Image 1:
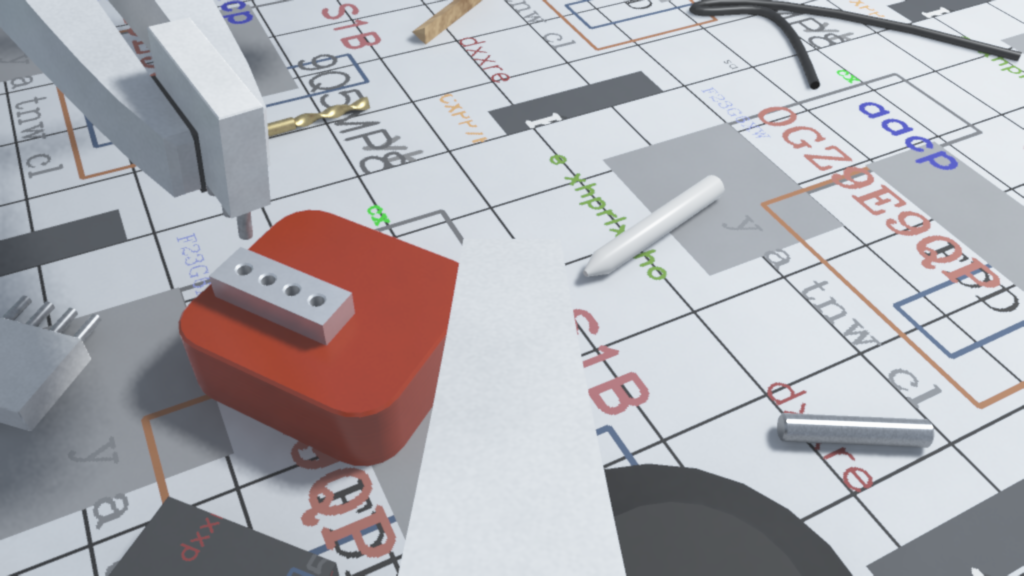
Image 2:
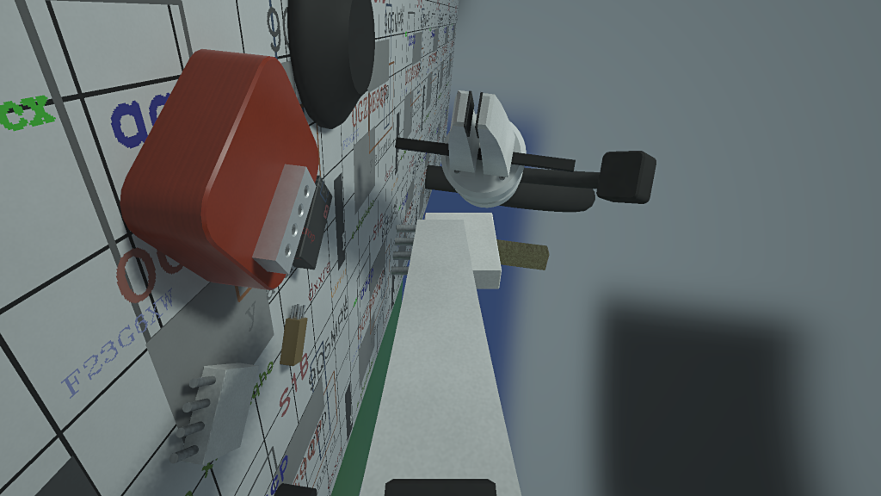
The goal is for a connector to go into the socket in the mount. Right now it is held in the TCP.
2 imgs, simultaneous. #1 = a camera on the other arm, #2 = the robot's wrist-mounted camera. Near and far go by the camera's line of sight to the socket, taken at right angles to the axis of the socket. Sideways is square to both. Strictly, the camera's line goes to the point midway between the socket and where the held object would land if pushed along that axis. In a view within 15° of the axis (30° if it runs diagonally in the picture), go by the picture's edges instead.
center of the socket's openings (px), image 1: [279, 284]
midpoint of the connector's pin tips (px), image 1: [222, 202]
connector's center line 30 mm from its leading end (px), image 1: [207, 96]
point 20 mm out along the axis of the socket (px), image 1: [266, 228]
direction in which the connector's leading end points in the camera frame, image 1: [-0.15, 0.65, 0.75]
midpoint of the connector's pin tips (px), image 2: [394, 248]
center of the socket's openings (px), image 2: [297, 220]
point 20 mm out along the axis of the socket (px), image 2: [352, 226]
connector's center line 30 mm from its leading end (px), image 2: [474, 248]
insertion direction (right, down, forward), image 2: [-0.99, -0.13, 0.05]
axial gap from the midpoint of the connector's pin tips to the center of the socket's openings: 34.7 mm
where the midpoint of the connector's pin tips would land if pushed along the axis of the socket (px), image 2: [304, 236]
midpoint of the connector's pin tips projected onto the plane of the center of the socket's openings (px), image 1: [250, 304]
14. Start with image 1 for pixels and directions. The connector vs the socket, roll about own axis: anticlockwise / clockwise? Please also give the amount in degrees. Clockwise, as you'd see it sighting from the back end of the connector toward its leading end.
clockwise, 25°
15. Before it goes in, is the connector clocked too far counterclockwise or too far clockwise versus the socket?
clockwise
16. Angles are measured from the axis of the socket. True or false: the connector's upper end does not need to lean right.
true
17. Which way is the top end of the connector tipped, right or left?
It's tipped right.
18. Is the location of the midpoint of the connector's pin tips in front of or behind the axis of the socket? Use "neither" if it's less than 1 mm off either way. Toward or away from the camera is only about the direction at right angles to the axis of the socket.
in front
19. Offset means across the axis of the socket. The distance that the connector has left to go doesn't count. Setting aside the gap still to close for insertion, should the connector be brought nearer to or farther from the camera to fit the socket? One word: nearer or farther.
farther
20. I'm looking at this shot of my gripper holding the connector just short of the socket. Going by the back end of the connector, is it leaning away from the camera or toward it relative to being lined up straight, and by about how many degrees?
Toward the camera, 6°
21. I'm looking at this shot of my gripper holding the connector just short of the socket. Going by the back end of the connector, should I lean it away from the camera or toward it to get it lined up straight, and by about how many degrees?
Away from the camera, 6°
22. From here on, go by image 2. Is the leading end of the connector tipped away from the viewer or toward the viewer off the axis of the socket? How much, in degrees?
toward, 3°
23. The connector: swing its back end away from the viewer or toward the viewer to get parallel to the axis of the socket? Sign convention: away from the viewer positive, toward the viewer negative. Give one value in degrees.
-3
